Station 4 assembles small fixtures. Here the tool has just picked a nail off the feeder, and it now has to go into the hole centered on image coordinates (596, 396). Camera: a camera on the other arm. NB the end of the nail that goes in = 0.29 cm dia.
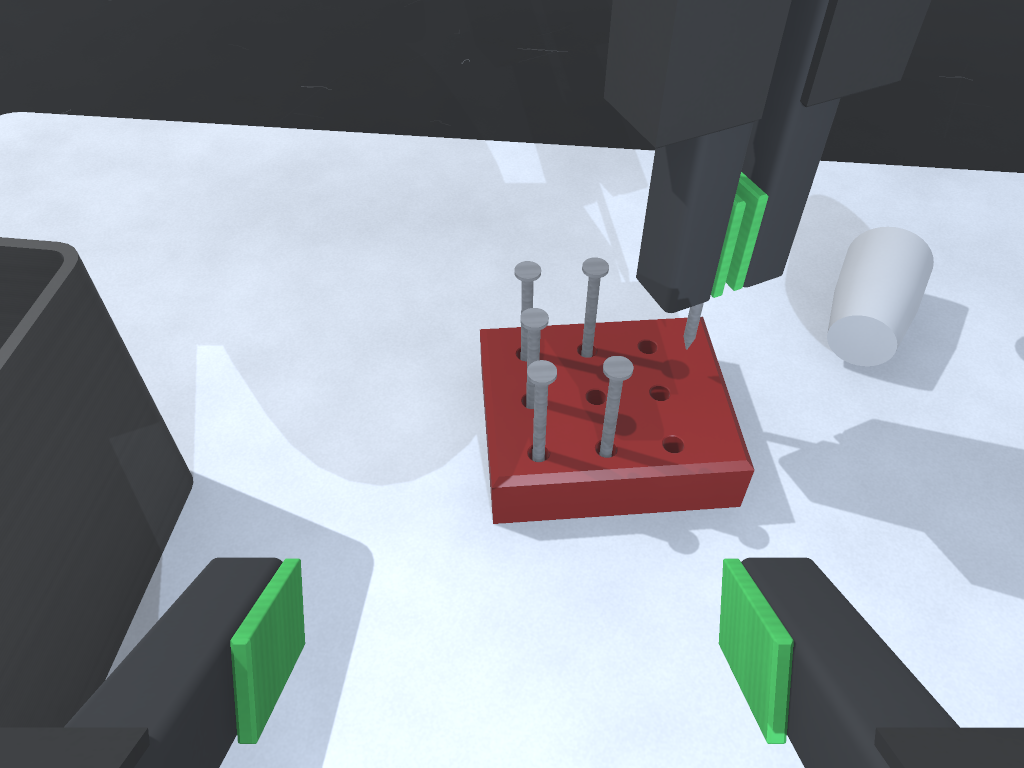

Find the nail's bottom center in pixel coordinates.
(686, 348)
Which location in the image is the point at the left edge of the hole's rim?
(586, 394)
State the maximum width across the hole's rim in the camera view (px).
20 px
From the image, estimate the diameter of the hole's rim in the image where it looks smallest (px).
15 px
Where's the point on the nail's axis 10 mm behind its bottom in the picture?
(693, 320)
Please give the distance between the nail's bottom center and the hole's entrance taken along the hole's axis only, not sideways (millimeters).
8 mm
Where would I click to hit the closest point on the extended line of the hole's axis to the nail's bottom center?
(599, 374)
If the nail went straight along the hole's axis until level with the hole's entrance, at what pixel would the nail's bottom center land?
(681, 371)
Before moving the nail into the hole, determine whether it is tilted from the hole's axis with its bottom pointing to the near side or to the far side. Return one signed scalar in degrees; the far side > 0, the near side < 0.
0
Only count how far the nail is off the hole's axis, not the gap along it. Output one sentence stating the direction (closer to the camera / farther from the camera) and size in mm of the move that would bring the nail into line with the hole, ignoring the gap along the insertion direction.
Move it 14 mm closer to the camera.
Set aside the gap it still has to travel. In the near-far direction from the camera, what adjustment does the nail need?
Move it nearer the camera.
